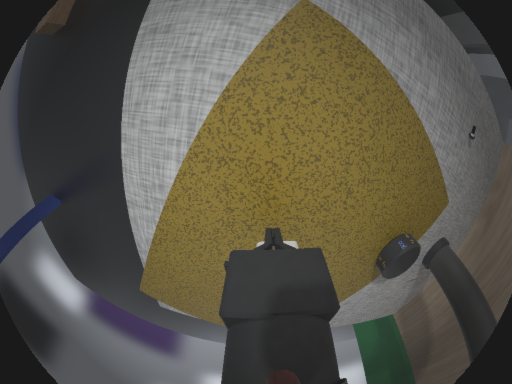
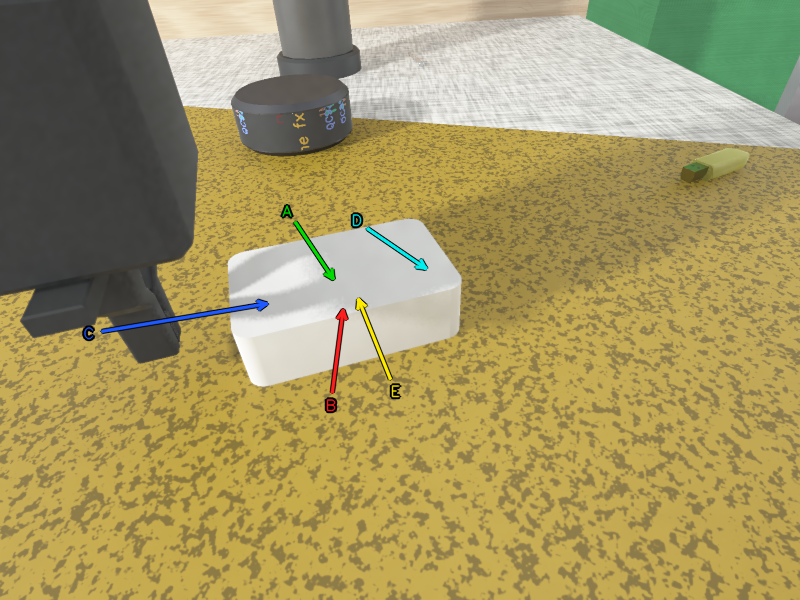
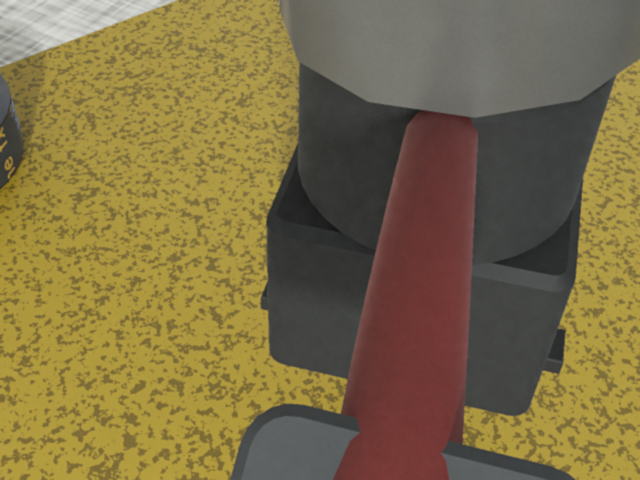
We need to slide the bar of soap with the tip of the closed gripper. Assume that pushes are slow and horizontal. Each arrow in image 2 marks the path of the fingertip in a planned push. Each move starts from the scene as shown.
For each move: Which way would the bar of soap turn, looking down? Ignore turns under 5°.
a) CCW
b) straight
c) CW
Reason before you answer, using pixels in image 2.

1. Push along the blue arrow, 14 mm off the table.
Center of mass: (343, 293)
Path: (102, 331) to (266, 303)
The line of the push goes through the center of mass.
That leaves almost no lever to turn it.
Answer: b

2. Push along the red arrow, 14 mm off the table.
Center of mass: (343, 293)
Path: (332, 392) to (343, 310)
Looking along the push, its line passes 1 mm right of the center of mass.
That leaves almost no lever to turn it.
Answer: b

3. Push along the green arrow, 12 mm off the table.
Center of mass: (343, 293)
Path: (295, 222) to (333, 278)
The line of the push goes through the center of mass.
That leaves almost no lever to turn it.
Answer: b
